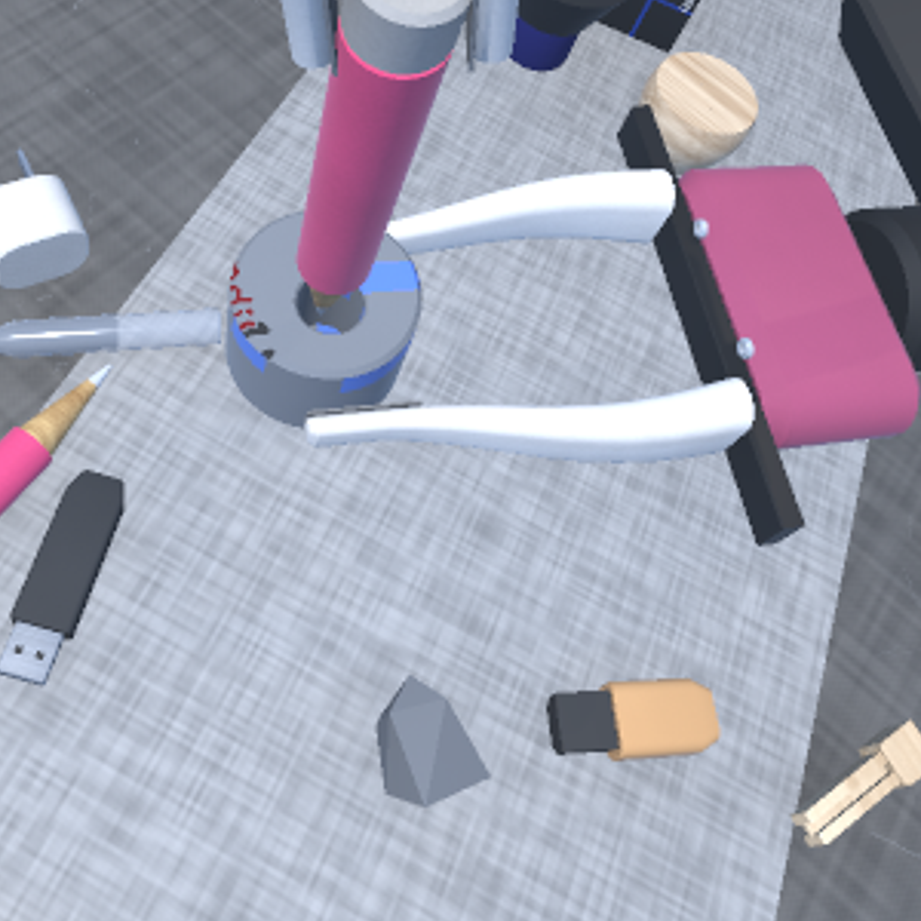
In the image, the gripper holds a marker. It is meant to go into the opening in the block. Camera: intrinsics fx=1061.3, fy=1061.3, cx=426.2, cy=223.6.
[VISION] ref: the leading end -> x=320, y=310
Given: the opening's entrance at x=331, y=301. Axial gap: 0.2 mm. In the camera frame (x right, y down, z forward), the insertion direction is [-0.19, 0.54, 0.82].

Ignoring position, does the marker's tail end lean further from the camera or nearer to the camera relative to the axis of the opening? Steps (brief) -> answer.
If it were straight, the marker would be seen about 29° from end-on
It's seen about 19° from end-on
Its tail end leans 29 - 19 = 10° nearer to the camera, so its leading end points further from the camera
Final answer: nearer

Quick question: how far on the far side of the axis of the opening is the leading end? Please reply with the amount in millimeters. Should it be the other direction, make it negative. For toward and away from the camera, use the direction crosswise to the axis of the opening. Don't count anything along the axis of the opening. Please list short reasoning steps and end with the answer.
Leading end at x=320, y=310, opening at x=331, y=301
Gap along the axis ≈ 0.2 mm
Pushed straight in, it lands at x=320, y=311
Its miss has a component of 11.9 px nearer to the camera
Scale that way ≈ 4.17 px/mm
Offset = 11.9 / 4.17 = 2.9 mm
Final answer: -2.9
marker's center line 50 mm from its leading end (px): x=346, y=217
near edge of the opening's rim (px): x=324, y=331
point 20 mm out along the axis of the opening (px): x=343, y=252
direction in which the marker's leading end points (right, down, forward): [-0.18, 0.38, 0.91]
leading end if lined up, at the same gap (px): x=331, y=301
